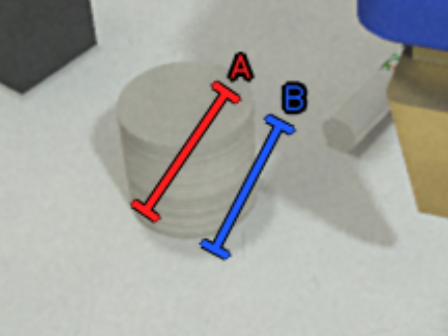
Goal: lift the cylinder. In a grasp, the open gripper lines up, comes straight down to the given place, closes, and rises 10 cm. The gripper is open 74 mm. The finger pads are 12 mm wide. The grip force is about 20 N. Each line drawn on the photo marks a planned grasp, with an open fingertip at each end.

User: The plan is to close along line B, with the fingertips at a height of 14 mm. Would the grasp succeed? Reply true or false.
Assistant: false
